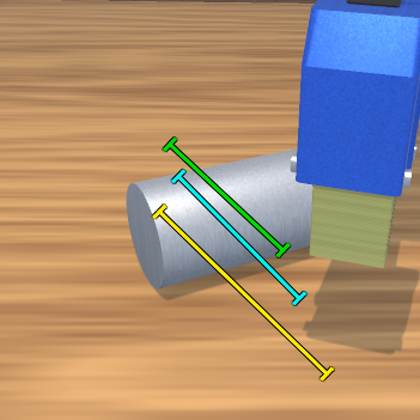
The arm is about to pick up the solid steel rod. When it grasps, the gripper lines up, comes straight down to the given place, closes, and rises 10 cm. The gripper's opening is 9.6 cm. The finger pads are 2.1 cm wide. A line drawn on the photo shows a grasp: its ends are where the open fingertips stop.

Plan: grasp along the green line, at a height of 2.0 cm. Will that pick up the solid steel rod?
Yes
